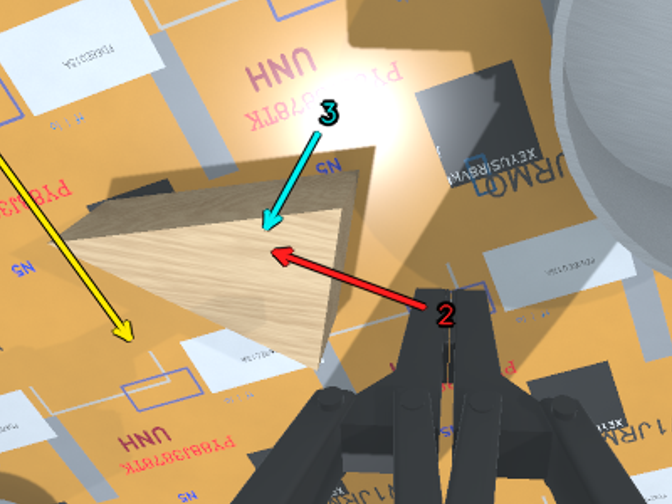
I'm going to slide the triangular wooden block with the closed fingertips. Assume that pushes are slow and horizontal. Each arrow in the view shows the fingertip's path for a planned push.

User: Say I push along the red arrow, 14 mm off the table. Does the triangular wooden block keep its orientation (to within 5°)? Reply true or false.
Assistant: true
